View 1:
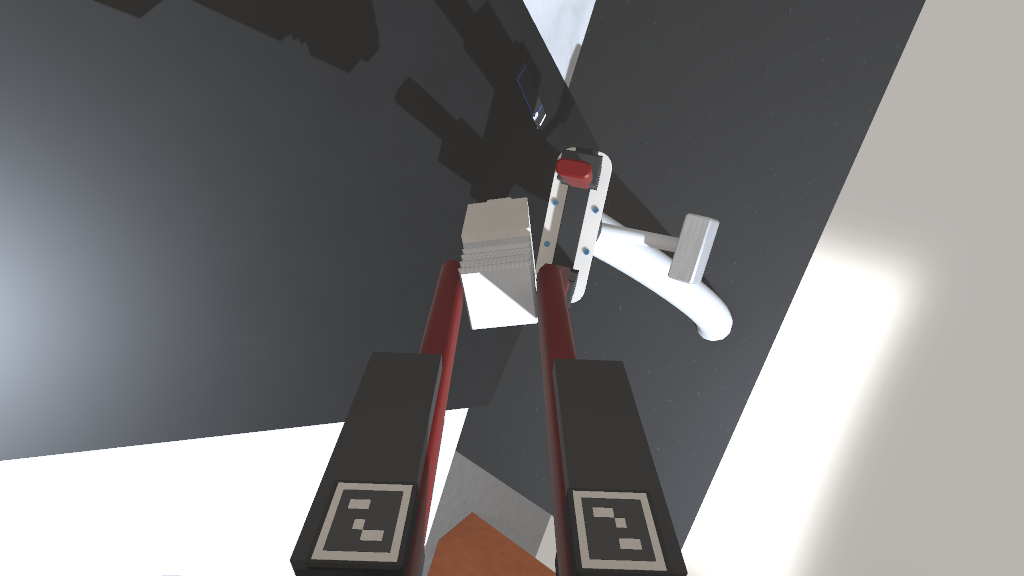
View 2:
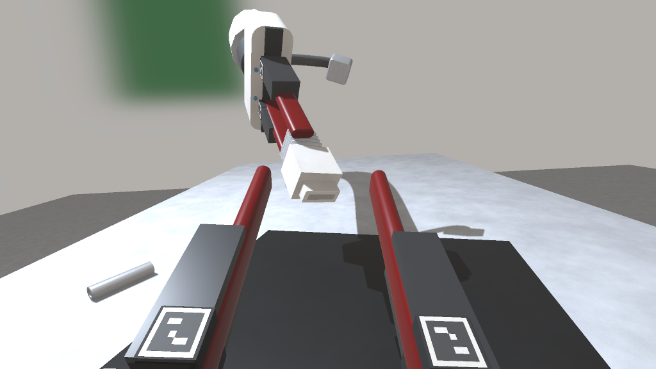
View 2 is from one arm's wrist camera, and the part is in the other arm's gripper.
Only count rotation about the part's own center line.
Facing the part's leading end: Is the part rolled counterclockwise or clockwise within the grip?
clockwise
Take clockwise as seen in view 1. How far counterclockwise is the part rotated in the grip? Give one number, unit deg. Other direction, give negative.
+9.8
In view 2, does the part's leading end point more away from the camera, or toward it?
toward
